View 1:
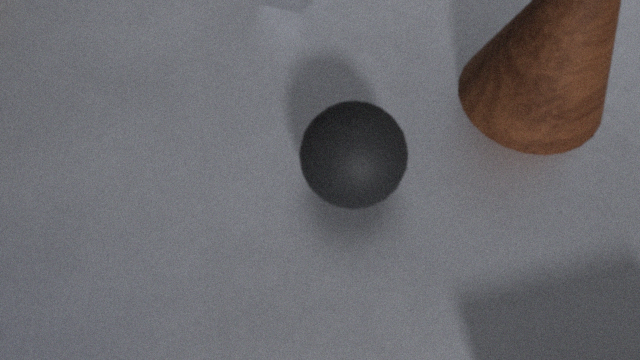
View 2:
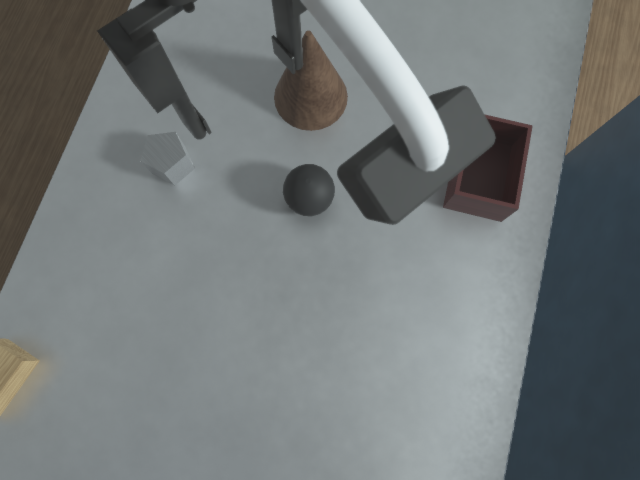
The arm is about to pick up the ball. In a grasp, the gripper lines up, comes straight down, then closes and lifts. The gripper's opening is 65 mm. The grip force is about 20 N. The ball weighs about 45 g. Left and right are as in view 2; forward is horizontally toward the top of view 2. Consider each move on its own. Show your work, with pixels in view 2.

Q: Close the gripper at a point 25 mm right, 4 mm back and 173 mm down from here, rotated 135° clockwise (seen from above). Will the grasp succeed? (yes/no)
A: Open fingertips: (292, 220) and (300, 159)
Their height above the table: 32 mm
Way in: clear.
The fingers overlap it by 20 mm from their tips.
Width at the pads: 49 mm
Once gripped, the pads press on it about 15° from head-on.
Weight: about 45 g
Center of mass: (308, 190), 12 mm horizontally from the middle of where it's gripped
The pads can hold that.
Answer: yes

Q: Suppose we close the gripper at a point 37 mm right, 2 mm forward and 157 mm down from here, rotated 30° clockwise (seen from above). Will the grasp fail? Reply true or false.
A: Open fingertips: (274, 182) and (340, 172)
Their height above the table: 49 mm
Way in: clear.
The fingers overlap it by 3 mm from their tips.
They meet a corner or a slope.
That's too steep for friction to hold.
Answer: true

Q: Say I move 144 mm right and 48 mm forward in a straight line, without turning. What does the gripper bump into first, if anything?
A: Path of the gripper's tip: (243, 92) to (463, 26)
Height above the table: 206 mm to 206 mm
Nothing is in the way.
Answer: Nothing
